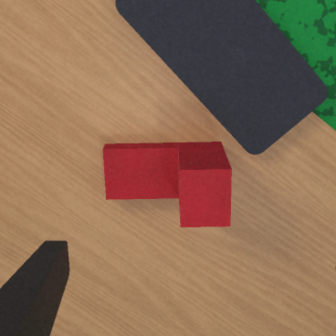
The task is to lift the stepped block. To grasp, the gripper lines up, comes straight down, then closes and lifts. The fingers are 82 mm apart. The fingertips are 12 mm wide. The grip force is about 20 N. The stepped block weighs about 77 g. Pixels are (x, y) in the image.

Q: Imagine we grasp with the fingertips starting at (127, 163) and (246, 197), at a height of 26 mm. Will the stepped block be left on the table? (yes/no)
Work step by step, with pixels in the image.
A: Way in: clear.
The fingers overlap it by 28 mm from their tips.
Width at the pads: 36 mm
Once gripped, the pads press on it about 5° from head-on.
Weight: about 77 g
Center of mass: (184, 178), 12 mm horizontally from the middle of where it's gripped
The pads can hold that.
Answer: no
